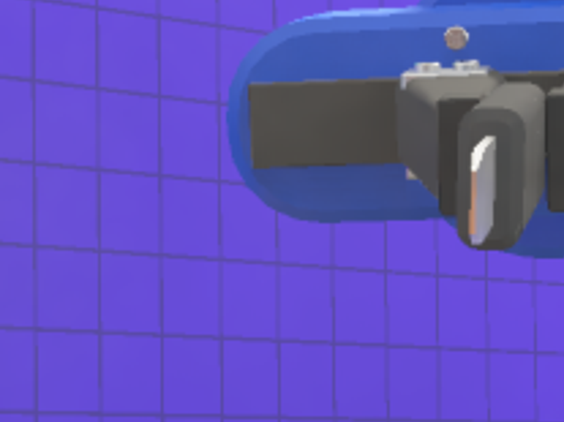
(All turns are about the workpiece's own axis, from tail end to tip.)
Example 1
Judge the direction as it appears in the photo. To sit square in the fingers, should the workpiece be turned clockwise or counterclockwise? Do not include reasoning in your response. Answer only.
counterclockwise
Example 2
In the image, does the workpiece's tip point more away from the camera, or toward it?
toward
